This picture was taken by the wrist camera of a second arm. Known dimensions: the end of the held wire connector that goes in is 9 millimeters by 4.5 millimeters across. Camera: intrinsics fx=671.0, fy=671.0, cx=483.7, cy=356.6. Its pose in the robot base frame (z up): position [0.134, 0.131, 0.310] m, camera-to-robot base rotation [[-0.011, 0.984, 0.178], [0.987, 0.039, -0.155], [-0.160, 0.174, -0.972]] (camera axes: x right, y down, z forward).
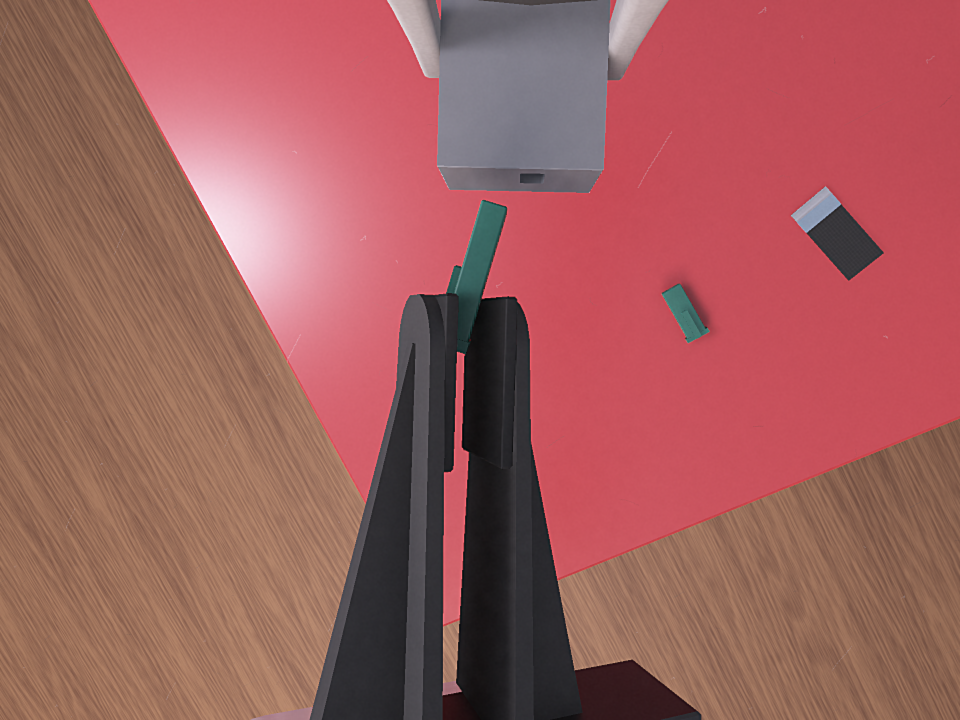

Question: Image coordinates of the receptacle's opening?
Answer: (532, 178)

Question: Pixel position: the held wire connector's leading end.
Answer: (494, 206)

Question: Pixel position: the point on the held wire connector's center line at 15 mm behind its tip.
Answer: (469, 292)

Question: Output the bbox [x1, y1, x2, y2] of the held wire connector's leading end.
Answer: [481, 198, 508, 214]

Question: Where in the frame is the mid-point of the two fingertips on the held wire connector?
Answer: (462, 297)

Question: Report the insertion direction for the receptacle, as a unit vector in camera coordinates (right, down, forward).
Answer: [0.03, -1.00, -0.06]

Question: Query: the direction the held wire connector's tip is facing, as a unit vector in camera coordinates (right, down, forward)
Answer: [0.29, -0.95, -0.07]

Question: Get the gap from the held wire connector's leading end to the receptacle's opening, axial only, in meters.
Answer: 0.0084

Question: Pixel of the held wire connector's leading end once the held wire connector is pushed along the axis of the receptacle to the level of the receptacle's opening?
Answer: (496, 156)

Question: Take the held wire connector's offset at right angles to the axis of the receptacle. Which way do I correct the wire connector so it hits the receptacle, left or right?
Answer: right

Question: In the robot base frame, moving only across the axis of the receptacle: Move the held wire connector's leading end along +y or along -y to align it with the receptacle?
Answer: +y

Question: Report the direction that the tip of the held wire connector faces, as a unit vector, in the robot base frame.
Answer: [-0.96, 0.26, -0.14]

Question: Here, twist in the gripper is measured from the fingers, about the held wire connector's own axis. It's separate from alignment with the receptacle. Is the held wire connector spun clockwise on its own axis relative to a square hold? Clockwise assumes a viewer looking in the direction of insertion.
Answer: No

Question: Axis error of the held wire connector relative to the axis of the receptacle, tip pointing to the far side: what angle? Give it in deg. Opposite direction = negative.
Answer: 0

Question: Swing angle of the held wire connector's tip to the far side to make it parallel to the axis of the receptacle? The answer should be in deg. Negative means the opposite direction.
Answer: 0

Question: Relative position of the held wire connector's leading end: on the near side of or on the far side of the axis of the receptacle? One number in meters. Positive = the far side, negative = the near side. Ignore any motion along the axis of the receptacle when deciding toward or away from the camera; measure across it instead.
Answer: -0.0174

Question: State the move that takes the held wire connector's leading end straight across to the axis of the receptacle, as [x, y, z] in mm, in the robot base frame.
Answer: [2.2, 4.4, -17.9]
